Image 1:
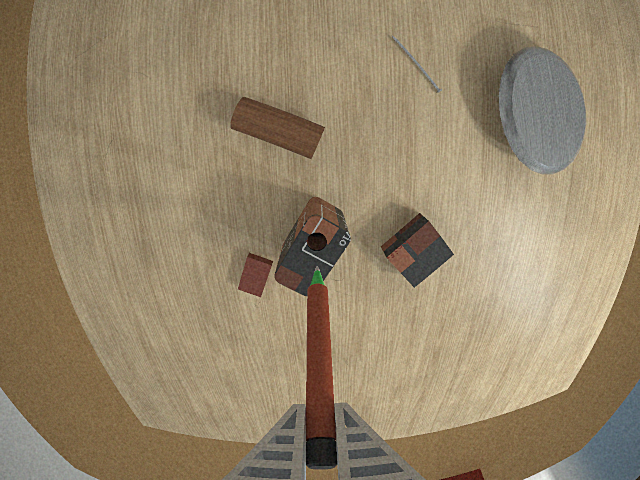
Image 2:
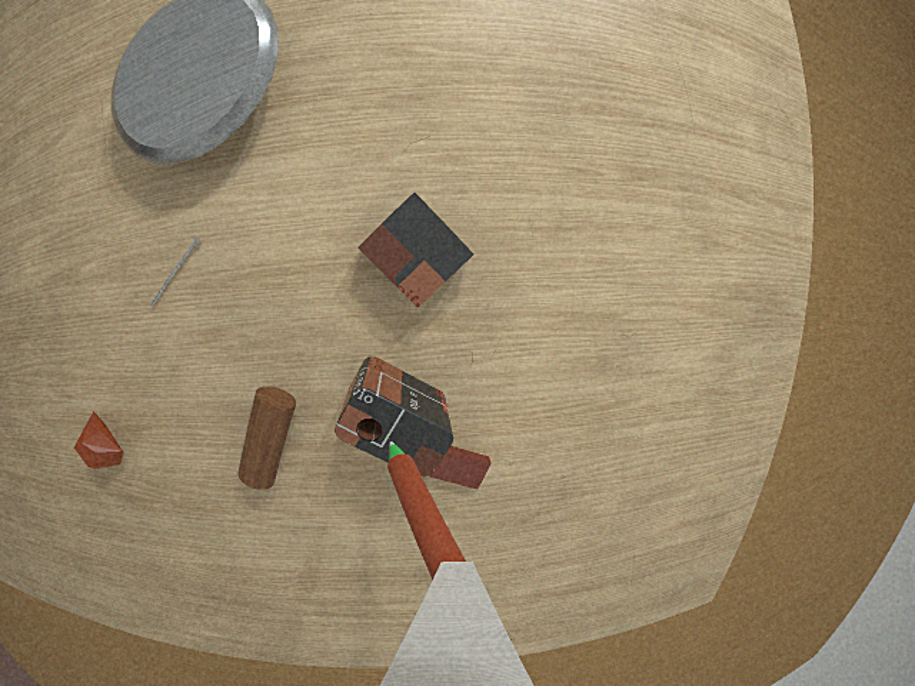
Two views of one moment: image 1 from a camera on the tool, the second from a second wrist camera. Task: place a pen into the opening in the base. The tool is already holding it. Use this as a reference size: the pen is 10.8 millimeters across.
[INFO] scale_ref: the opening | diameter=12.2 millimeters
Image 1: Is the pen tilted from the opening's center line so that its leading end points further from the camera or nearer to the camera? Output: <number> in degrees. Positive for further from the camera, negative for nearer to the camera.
-13

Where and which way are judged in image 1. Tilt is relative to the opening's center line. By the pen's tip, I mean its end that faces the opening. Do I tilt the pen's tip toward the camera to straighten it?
No.

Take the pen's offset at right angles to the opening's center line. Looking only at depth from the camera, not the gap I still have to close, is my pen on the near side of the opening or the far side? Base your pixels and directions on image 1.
It's on the far side.

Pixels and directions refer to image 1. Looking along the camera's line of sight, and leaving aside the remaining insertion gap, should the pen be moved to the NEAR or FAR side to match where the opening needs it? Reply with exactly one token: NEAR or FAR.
NEAR
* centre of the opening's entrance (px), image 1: x=316, y=241
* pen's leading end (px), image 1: x=317, y=266
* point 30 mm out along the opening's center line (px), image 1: x=316, y=264
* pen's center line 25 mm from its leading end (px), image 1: x=317, y=298
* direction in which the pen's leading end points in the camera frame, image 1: [-0.02, -0.58, 0.82]
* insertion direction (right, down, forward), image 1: [-0.01, -0.37, 0.93]
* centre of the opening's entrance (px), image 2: x=369, y=430
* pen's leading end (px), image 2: x=391, y=442
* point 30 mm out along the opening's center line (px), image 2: x=363, y=465
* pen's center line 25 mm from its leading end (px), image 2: x=404, y=472
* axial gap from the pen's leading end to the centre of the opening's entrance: 12.0 mm
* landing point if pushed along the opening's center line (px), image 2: x=392, y=429
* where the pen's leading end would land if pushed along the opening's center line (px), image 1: x=317, y=257

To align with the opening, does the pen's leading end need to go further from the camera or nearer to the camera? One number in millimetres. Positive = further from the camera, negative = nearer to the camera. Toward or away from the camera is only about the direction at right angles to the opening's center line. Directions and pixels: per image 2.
2.1

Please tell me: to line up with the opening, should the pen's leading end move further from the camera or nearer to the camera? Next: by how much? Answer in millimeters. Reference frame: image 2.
2.1 mm further
